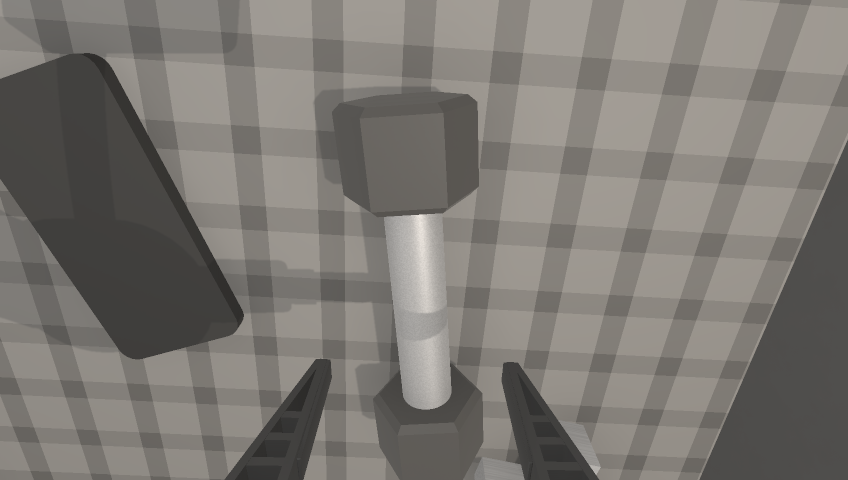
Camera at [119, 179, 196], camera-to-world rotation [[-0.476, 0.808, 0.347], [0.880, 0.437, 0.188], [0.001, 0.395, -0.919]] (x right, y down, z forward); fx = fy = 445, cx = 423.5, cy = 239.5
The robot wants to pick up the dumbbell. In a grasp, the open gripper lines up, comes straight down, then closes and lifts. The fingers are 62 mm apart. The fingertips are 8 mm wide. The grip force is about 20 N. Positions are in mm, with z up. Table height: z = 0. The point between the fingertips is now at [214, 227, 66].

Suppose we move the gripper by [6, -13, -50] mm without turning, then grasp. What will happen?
It's held firmly, and lifts cleanly.

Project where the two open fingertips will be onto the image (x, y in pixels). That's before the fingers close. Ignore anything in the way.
[320, 295] and [453, 297]

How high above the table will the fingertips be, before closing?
15 mm

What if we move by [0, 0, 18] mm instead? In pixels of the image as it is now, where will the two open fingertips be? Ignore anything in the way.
[321, 404] and [511, 407]

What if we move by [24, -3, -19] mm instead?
[310, 376] and [458, 379]

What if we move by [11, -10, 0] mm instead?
[294, 380] and [463, 383]
